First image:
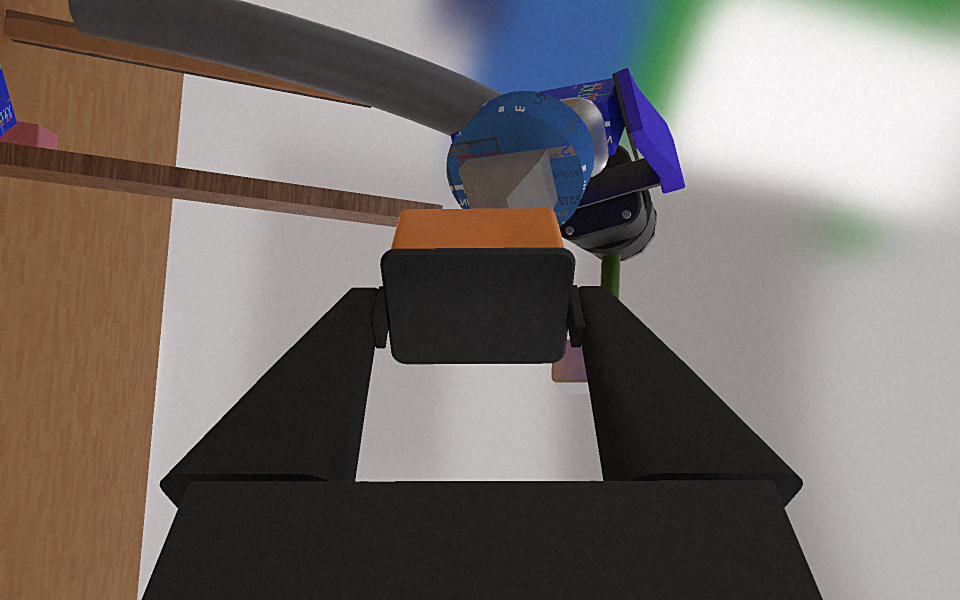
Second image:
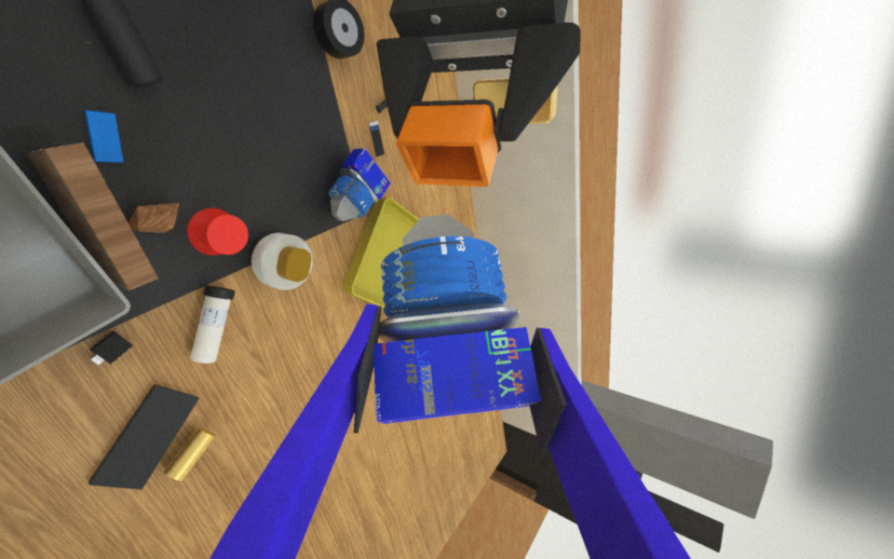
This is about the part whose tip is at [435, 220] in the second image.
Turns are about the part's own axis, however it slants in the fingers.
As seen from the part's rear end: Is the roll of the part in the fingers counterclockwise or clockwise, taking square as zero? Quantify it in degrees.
7° counterclockwise
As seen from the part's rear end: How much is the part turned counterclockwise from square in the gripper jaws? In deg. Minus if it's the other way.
+7
